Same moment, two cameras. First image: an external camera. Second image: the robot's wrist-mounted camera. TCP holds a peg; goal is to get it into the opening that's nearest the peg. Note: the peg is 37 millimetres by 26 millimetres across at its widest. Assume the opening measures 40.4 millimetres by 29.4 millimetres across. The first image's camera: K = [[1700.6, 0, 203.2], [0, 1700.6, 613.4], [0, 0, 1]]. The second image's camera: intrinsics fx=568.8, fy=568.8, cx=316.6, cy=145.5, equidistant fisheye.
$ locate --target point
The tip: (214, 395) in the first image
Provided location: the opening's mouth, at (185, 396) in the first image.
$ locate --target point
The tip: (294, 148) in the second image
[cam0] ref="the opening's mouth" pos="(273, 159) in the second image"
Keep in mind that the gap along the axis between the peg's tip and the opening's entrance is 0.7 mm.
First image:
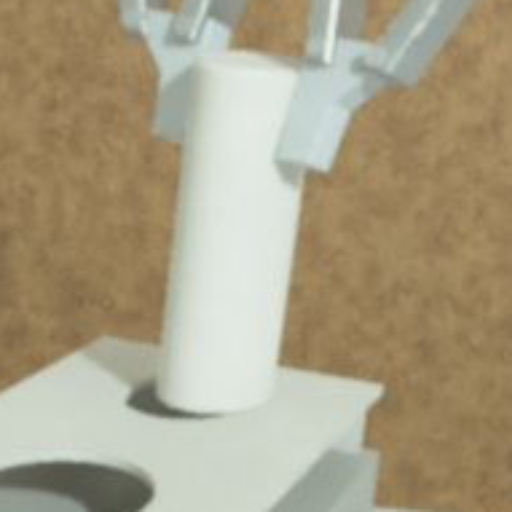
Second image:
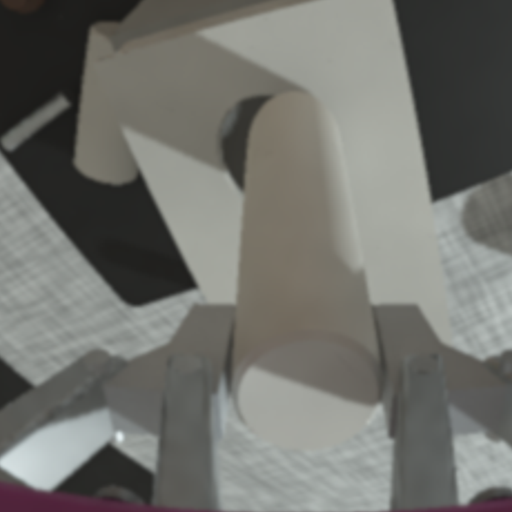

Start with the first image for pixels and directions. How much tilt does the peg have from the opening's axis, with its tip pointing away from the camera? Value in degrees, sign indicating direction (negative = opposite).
2
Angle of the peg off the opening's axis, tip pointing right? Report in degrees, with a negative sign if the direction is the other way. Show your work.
Tip at (214, 395)
50 mm back along its center line: (239, 200)
If it were straight, that would be at (232, 198)
The difference has a component of 6.9 px right
At about 4.1 px/mm, that's 6.9 / 4.1 = 1.7 mm
Its back end leans asin(1.7 / 50) = 2° that way, so its tip points left
Answer: -2
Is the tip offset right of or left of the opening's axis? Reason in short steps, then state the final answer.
Tip at (214, 395), opening at (185, 396)
Gap along the axis ≈ 0.7 mm
Pushed straight in, it lands at (214, 398)
Its miss has a component of 28.8 px right
Scale that way ≈ 3.91 px/mm
Offset = 28.8 / 3.91 = 7.4 mm
Answer: Right
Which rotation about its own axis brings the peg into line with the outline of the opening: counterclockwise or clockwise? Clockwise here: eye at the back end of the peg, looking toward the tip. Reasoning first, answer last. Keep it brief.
Across its tip, its midline runs from (177, 383) to (252, 408)
Matched to the opening, that would run from (171, 386) to (257, 405)
So it's rolled about 15° clockwise
Answer: Counterclockwise
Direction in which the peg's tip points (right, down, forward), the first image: [-0.12, 0.89, 0.43]
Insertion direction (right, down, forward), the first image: [-0.09, 0.91, 0.40]
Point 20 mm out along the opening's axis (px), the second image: (269, 200)
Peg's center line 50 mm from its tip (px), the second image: (300, 272)
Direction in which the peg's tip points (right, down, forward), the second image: [-0.06, -0.51, 0.86]
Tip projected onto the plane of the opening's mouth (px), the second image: (294, 147)
